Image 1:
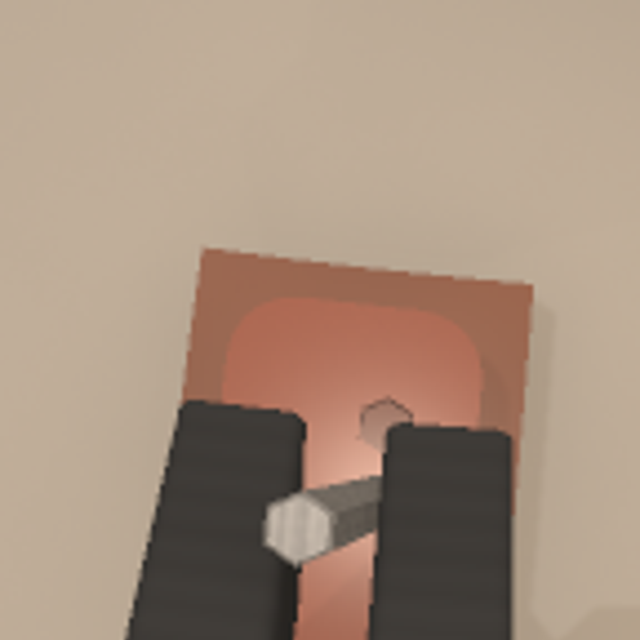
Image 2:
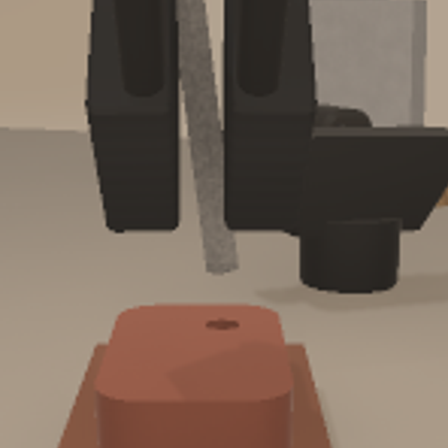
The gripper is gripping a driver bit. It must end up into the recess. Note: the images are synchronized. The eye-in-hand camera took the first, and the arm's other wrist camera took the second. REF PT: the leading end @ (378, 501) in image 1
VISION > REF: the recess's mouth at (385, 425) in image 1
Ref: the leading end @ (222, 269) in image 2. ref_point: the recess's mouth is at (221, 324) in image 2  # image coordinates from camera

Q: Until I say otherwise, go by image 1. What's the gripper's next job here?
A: Tilt the driver bit's rear end 7° to the right and 3° toward the top of the picture, pivoting on its leading end. Shift the driver bit 0.0005 m to the right and 0.0065 m toward the top of the picture. Then guide it straight in.

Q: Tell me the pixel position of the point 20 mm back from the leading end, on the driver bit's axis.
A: (338, 515)

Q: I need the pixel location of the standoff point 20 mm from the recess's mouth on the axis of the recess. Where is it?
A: (386, 412)

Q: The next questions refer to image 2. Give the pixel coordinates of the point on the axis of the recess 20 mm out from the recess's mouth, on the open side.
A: (221, 169)

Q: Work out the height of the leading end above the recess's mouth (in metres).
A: 0.0088

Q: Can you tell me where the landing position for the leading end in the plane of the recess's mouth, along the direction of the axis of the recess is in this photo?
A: (222, 339)

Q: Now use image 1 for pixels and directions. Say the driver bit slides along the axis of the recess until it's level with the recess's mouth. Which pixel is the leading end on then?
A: (378, 501)

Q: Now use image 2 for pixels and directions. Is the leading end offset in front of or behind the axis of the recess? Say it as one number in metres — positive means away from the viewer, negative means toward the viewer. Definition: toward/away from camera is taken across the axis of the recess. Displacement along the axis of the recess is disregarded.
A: -0.0065

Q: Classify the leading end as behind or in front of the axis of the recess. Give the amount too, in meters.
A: 0.0065 m in front
